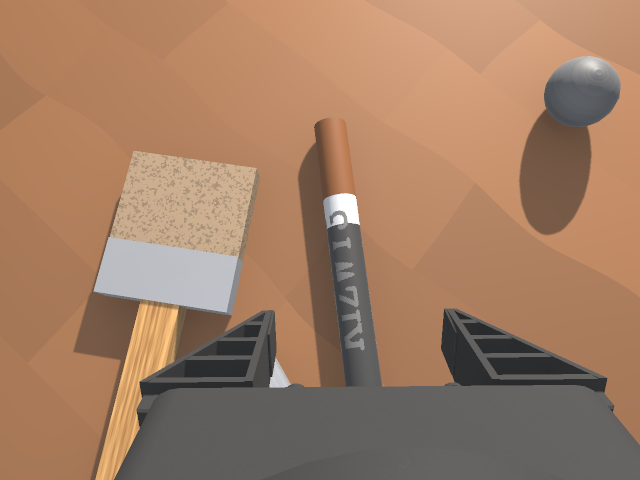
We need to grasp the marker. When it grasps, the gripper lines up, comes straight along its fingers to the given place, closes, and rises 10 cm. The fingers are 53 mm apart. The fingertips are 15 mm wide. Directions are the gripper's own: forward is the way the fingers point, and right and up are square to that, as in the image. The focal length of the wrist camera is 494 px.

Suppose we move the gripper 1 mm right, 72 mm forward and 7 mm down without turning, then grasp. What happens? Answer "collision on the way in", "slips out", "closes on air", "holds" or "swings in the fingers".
holds
